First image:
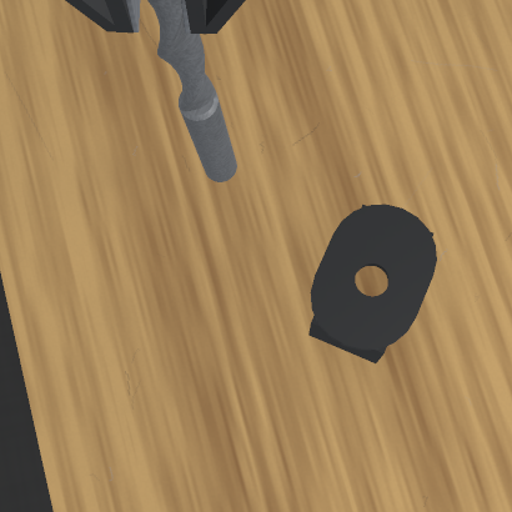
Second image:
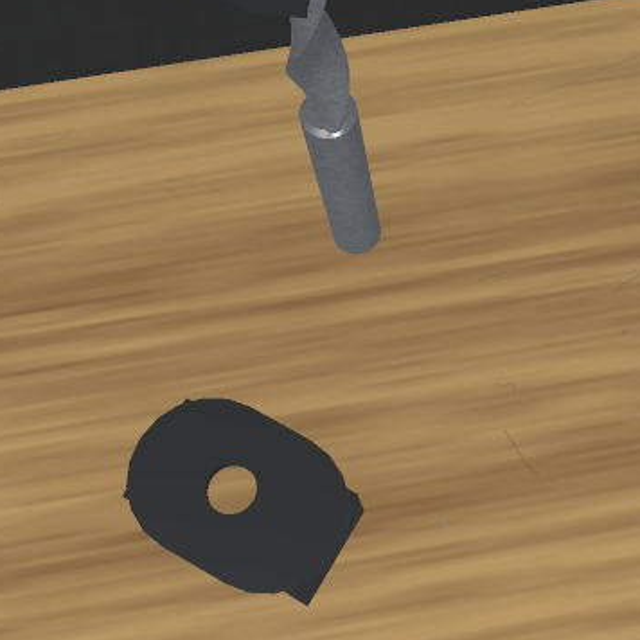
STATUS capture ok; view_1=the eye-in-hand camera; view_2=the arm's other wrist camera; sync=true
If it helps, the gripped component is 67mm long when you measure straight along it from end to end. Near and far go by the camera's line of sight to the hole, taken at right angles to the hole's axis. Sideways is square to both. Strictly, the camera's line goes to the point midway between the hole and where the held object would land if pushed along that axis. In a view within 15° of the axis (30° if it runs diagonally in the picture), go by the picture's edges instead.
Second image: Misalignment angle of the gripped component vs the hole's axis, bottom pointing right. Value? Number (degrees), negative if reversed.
1
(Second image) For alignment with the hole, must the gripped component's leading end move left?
yes
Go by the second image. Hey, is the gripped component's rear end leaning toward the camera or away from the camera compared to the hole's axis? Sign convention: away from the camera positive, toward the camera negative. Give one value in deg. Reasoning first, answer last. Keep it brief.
If it were straight, the gripped component would be seen about 25° from end-on
It's seen about 29° from end-on
Its rear end leans 29 - 25 = 4° away from the camera, so its bottom points toward the camera
=> 4
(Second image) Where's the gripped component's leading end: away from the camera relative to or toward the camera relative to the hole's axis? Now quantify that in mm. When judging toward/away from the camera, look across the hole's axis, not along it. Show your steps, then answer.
The second image: bottom at (357,234), hole at (230,488)
The first image: bottom at (221,167), hole at (372,279)
Let g be the gap along the axis, d the offset away from the second image's camera, and s the offset to the right in the second image
s ≈ 32.1 mm
In the second image it looks 13.9 mm out along the axis: 0.28 g + 0.9 d - 0.33 s = 13.9
In the first image it looks 8.7 mm out along the axis: 0.29 g - 0.79 d + 0.54 s = 8.7
Solving: g = 24.0 mm, d = 19.7 mm
=> away, 19.7 mm
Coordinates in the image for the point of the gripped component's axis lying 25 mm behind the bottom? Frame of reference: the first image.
(202,113)
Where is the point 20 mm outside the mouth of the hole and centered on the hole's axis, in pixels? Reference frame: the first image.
(383,253)
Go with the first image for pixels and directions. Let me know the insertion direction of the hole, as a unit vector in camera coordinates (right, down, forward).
[0.01, 0.19, 0.98]
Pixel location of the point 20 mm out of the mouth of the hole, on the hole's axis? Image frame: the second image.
(202,459)
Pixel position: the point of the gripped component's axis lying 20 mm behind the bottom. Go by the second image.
(338,157)
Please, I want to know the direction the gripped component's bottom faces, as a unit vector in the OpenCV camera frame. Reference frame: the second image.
[0.03, 0.32, 0.95]
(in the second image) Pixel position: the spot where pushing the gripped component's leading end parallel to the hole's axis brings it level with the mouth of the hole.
(369,297)
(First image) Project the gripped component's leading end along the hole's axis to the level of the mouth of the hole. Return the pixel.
(228,209)
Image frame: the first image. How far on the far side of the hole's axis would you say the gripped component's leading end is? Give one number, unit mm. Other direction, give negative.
14.6
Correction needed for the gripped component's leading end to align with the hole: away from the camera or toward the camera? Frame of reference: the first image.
toward
